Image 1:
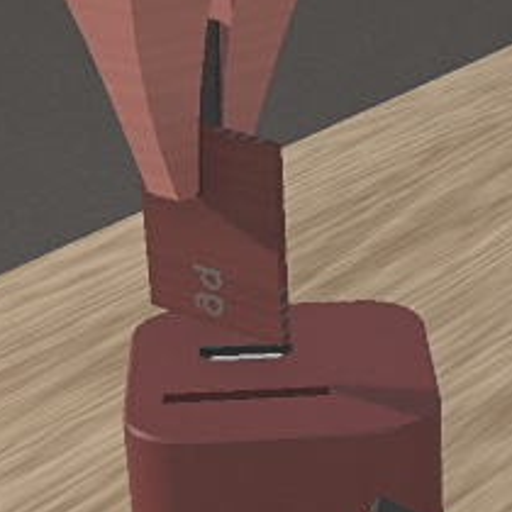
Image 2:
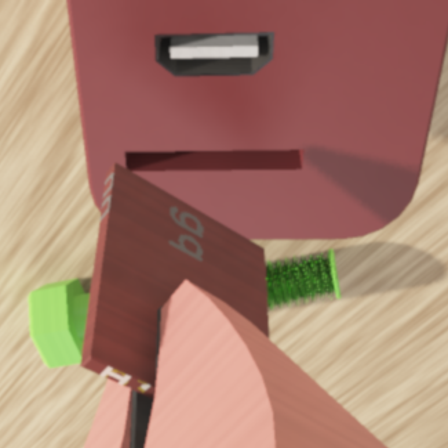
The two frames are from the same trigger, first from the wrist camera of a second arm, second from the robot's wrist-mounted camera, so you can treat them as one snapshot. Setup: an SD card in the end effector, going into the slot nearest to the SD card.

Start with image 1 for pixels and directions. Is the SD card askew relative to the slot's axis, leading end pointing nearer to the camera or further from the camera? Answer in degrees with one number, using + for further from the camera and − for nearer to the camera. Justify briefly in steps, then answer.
Leading end at [220, 323]
30 mm back along its center line: [207, 138]
If it were straight, that would be at [207, 131]
The difference has a component of 6.3 px nearer to the camera
At about 2.26 px/mm, that's 6.3 / 2.26 = 2.8 mm
Its rear end leans asin(2.8 / 30) = 5° that way, so its leading end points further from the camera
Final answer: +5

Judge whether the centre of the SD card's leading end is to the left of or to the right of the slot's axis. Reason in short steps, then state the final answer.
Leading end at [220, 323], slot at [246, 394]
Gap along the axis ≈ 12.2 mm
Pushed straight in, it lands at [224, 396]
Its miss has a component of 21.6 px to the left
Scale that way ≈ 6.66 px/mm
Offset = 21.6 / 6.66 = 3.2 mm
Final answer: Left

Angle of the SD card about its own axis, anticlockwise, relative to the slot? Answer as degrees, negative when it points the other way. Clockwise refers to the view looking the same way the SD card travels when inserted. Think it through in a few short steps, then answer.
Across its leading end, its midline runs from [155, 302] to [286, 344]
Matched to the slot, that would run from [137, 326] to [301, 319]
So it's rolled about 37° clockwise
Final answer: -37
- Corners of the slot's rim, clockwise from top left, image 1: [163, 394], [328, 385], [329, 394], [162, 403]
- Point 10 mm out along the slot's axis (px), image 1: [242, 335]
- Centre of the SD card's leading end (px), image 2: [188, 211]
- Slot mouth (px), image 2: [213, 160]
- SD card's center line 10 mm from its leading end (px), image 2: [187, 263]
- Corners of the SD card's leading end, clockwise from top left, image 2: [115, 160], [264, 247], [254, 256], [106, 172]
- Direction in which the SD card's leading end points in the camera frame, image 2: [0.04, -0.77, 0.64]
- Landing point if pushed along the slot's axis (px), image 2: [190, 161]
